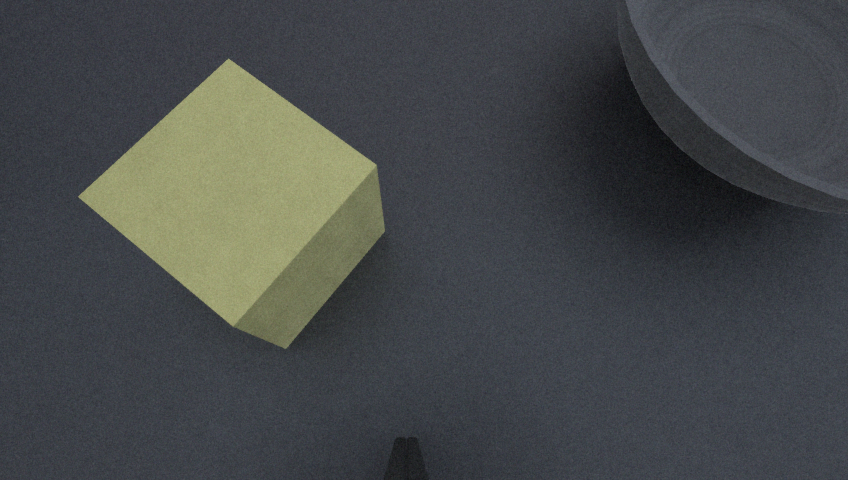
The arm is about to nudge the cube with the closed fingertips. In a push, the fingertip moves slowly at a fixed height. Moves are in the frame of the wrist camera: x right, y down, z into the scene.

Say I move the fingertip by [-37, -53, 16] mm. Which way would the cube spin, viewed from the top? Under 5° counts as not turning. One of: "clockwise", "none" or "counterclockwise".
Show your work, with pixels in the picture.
The push goes from [406, 448] to [291, 261].
In the picture, it goes mostly up.
The center of mass is at [259, 217]. Projected to the push's height, it's at [275, 236].
The push's line passes through the center of mass.
Pushing up, through the center of mass, slides it with almost no turn.
Answer: none

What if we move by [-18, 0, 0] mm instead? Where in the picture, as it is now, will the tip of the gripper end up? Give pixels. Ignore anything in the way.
[344, 448]
